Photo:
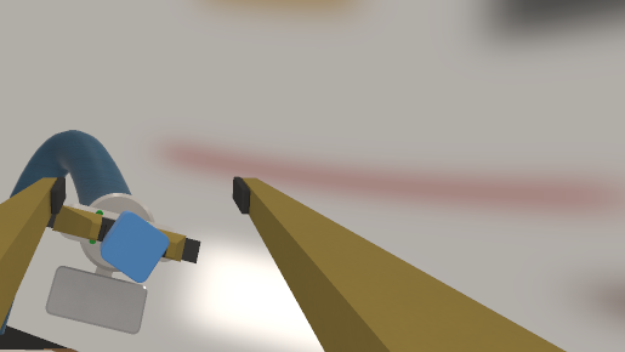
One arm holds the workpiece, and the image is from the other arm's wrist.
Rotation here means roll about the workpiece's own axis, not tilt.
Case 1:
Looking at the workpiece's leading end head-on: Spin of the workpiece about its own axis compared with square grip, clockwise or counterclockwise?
clockwise
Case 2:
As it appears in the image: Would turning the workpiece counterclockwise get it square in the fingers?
yes
